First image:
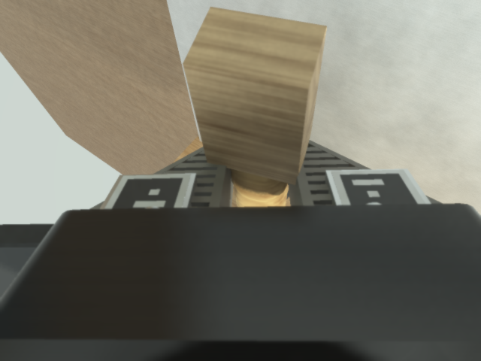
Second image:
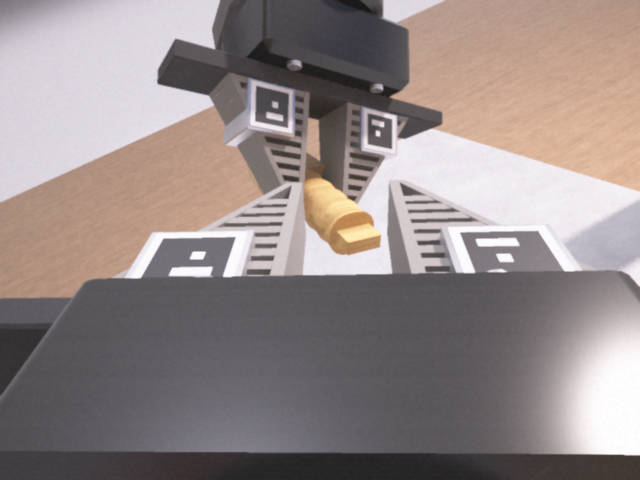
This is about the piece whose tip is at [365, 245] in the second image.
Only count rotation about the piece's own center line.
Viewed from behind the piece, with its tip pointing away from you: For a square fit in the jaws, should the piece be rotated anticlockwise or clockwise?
Anticlockwise
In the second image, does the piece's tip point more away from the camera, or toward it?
Toward
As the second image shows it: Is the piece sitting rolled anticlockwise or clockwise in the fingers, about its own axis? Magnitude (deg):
17 degrees anticlockwise
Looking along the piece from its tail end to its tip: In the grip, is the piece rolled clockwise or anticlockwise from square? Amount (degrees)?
17 degrees clockwise
